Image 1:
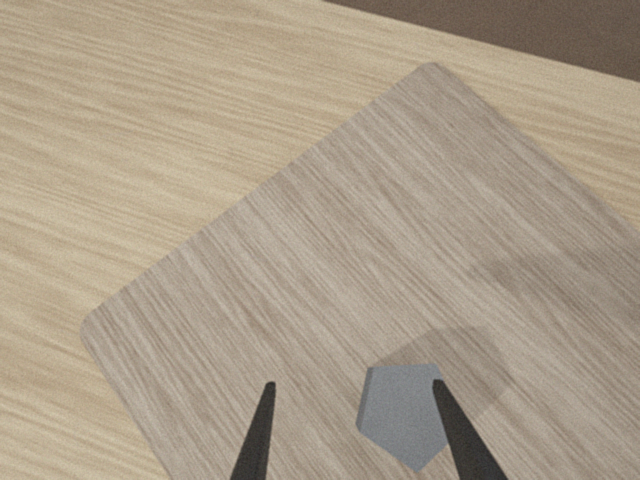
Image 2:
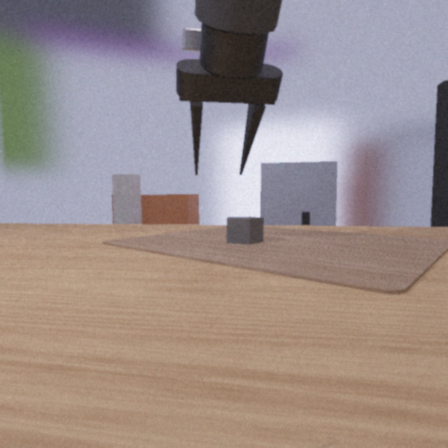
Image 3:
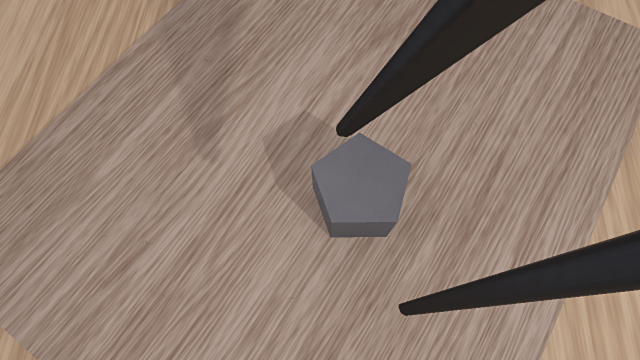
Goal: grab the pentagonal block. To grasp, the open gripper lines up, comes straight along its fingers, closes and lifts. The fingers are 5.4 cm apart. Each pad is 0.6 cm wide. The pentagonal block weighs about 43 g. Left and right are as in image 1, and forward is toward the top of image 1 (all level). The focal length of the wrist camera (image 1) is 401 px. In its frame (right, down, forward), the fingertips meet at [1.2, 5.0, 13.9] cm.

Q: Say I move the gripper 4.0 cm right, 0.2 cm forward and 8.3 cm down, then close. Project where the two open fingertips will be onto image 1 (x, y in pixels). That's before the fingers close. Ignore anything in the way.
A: [366, 376] and [466, 375]

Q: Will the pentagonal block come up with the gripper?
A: No
